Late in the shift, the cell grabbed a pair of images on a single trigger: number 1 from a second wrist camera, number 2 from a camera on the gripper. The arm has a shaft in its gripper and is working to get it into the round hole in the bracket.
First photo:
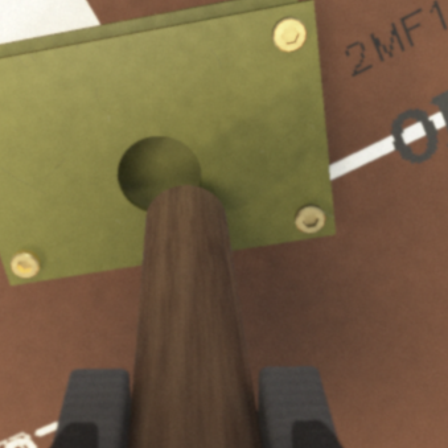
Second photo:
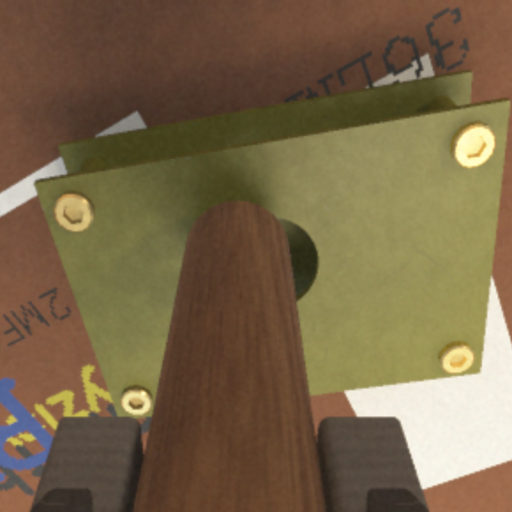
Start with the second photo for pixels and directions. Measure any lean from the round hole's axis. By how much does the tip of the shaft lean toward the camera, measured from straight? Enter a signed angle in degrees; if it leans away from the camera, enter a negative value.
-3°

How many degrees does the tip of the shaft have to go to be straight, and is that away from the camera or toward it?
3°, toward the camera

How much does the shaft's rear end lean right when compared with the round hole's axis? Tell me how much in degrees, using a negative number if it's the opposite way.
-1

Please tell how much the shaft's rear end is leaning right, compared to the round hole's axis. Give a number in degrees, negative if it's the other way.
-1

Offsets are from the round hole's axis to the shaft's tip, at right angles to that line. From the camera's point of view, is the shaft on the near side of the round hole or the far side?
The near side.

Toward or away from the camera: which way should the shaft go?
Away from the camera

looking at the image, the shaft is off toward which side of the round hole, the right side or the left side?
the left side

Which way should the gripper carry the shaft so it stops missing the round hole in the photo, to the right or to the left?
It should carry it to the right.
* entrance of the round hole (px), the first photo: [159, 175]
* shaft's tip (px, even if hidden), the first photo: [185, 218]
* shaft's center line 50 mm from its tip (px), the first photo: [192, 392]
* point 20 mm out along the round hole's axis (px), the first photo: [155, 216]
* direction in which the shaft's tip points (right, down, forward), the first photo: [-0.02, -0.45, 0.89]
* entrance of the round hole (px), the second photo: [267, 266]
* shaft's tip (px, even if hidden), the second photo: [237, 249]
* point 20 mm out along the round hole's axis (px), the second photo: [273, 324]
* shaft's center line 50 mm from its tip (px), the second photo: [232, 436]
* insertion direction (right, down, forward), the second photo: [0.00, -0.64, 0.77]
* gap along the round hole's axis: 7.3 mm
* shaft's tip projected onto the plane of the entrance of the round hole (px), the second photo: [236, 231]
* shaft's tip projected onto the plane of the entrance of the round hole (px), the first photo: [186, 203]
